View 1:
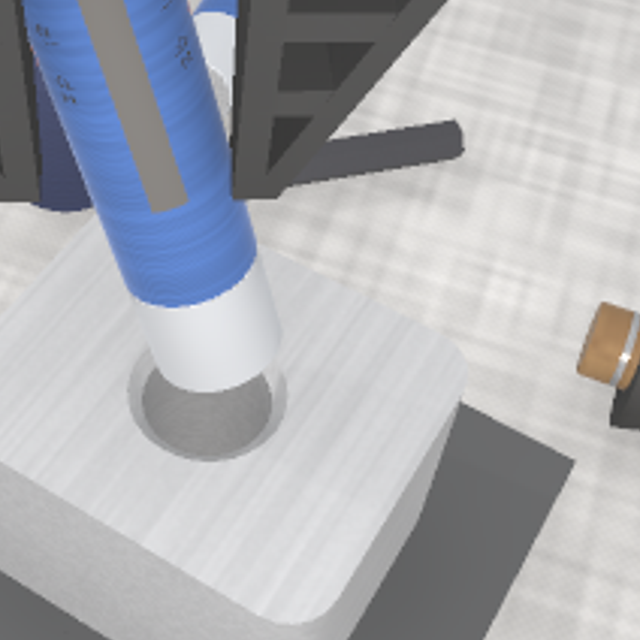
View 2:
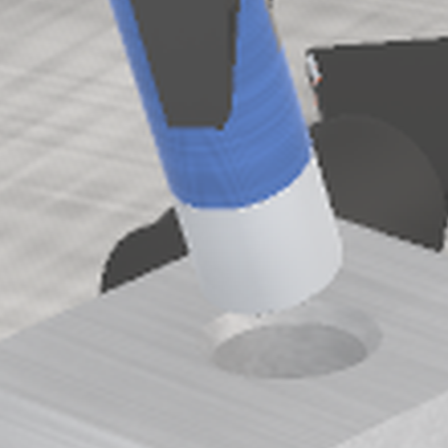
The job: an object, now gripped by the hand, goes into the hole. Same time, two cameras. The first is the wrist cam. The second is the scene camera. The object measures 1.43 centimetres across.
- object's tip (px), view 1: (218, 345)
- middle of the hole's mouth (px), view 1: (207, 391)
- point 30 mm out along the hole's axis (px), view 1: (218, 217)
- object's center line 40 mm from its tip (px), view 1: (114, 38)
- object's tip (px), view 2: (272, 270)
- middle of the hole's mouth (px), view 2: (289, 339)
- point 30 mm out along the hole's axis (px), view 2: (278, 49)
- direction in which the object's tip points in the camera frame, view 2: [0.27, 0.69, 0.68]
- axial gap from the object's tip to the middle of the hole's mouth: 6.8 mm
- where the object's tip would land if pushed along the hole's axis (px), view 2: (274, 334)
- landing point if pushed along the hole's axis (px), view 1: (216, 379)
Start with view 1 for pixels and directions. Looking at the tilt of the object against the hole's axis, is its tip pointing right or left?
right
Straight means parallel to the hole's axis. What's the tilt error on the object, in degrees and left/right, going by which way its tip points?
16.0° right
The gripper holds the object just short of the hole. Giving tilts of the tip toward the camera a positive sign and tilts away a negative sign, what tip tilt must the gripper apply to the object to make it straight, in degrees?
-8.1°
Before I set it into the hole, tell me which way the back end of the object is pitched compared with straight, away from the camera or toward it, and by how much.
Away from the camera by 8.1°
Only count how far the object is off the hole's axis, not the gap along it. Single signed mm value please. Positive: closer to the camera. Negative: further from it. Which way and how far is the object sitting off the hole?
-1.7
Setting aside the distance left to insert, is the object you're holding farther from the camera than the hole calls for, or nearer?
Farther
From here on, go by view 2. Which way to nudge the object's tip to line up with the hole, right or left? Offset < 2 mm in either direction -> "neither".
neither
